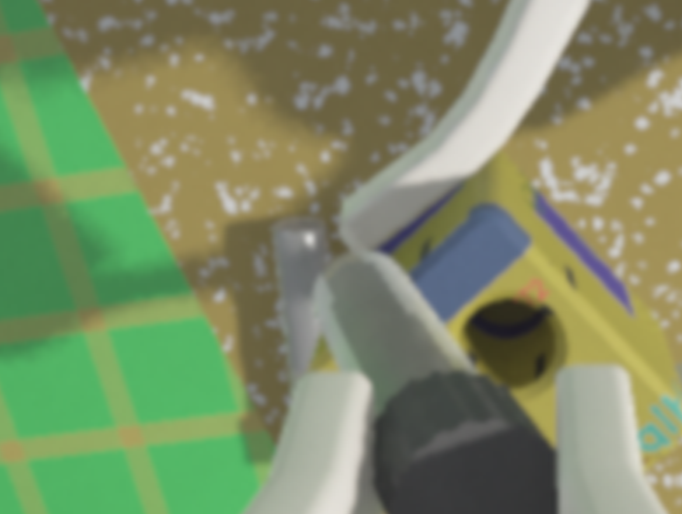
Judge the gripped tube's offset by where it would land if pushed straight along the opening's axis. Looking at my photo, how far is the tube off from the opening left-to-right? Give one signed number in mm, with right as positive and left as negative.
-19.0 mm
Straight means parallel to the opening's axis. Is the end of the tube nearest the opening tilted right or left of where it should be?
left
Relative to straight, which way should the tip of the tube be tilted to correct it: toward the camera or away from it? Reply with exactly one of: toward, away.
toward
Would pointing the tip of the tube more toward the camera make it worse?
No
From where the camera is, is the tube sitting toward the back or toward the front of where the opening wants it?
front
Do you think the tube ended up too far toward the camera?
Yes
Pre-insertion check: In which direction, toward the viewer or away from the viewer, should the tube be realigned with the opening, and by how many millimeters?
Away from the viewer, 5.1 mm
